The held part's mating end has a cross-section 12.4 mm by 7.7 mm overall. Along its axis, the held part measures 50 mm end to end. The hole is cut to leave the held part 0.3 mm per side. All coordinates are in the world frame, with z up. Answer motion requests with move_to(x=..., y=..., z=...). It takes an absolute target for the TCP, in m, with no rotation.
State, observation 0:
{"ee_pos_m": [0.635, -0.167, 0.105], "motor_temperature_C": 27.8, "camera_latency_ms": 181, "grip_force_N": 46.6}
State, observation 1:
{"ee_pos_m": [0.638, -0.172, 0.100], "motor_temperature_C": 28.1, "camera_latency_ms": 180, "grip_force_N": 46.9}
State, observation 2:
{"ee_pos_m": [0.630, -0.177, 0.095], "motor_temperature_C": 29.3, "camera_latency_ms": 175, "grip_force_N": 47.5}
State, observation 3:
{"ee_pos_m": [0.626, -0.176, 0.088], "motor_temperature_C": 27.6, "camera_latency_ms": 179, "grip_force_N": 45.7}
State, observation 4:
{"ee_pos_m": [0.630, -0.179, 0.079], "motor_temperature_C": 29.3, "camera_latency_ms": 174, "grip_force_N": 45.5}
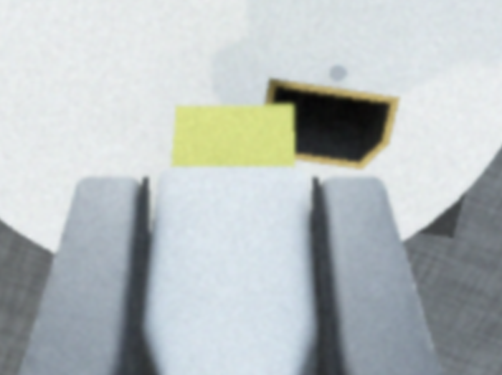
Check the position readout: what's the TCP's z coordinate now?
0.079

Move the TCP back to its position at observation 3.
move_to(x=0.626, y=-0.176, z=0.088)
